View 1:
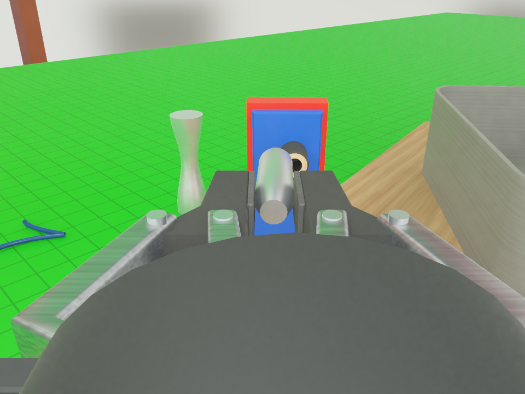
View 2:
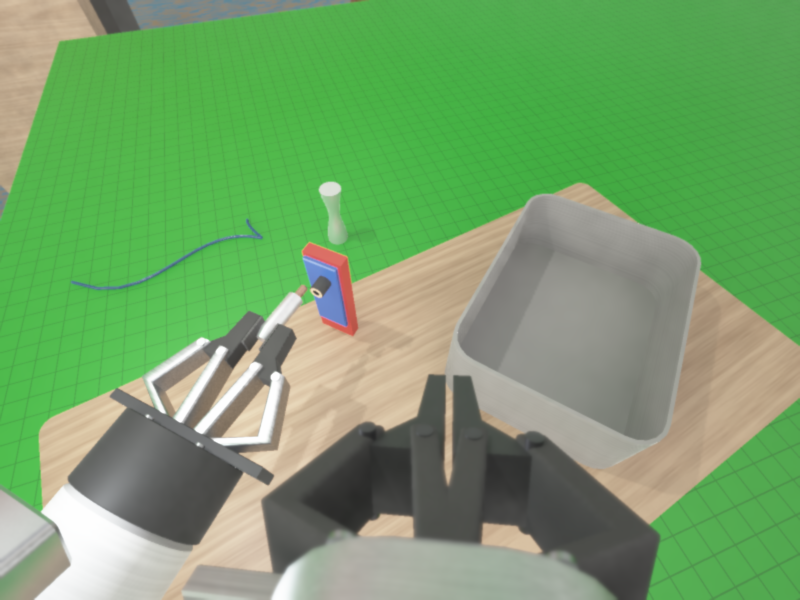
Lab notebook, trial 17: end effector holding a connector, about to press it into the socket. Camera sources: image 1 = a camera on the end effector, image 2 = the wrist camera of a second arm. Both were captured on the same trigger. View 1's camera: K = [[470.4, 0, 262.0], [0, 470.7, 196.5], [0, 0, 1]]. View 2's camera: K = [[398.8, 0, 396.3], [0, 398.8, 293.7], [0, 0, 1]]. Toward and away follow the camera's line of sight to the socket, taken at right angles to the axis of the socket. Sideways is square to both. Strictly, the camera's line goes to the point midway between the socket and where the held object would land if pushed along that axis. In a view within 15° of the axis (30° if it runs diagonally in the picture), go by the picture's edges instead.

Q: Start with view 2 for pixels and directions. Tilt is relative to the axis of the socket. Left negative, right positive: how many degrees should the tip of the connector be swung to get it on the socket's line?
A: -2°
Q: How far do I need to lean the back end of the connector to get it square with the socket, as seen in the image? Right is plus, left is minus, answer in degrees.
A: 2°
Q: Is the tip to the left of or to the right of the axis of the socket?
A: Left
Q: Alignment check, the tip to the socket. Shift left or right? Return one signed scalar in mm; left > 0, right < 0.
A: -8.9
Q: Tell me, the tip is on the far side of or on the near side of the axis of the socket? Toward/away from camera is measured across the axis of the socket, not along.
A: Near side
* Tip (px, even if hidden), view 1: [276, 153]
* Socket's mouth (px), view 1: [294, 165]
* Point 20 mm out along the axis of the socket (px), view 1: [296, 188]
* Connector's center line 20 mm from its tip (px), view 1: [275, 173]
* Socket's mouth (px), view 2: [316, 292]
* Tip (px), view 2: [304, 286]
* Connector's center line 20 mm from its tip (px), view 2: [287, 307]
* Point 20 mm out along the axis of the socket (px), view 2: [300, 314]
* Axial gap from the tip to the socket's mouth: 2.1 mm
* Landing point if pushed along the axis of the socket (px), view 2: [306, 284]
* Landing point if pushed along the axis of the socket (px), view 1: [276, 150]
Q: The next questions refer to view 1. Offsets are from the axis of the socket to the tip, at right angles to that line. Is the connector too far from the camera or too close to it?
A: Too close to the camera, by 6.3 mm.
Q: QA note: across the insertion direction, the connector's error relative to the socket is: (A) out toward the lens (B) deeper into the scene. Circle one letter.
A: A
